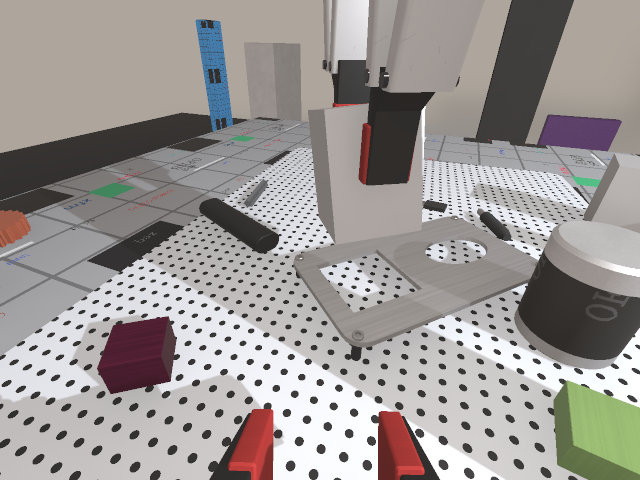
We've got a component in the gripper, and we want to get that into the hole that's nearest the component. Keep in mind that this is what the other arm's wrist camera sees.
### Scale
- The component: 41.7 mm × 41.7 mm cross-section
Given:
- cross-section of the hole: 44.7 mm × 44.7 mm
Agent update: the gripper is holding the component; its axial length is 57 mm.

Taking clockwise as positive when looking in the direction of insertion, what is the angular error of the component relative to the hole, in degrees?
14.6°
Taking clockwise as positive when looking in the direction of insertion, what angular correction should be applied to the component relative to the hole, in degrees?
-14.6°
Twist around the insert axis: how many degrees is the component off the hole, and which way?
14.6°, clockwise
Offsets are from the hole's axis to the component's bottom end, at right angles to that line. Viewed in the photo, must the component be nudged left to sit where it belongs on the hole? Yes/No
No
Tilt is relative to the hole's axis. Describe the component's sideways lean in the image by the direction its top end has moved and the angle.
Left, 7.7°
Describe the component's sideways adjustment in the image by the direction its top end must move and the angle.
Right, 7.7°
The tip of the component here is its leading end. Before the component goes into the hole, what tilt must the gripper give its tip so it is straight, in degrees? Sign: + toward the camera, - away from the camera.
-7.1°
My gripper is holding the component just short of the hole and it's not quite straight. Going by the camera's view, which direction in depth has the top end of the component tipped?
Away from the camera
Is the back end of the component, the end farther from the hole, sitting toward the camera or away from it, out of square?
Away from it
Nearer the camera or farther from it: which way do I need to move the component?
Farther from it.
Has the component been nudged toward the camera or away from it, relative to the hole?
Toward it
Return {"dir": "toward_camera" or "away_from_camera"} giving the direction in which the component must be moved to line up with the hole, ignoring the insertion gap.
{"dir": "away_from_camera"}
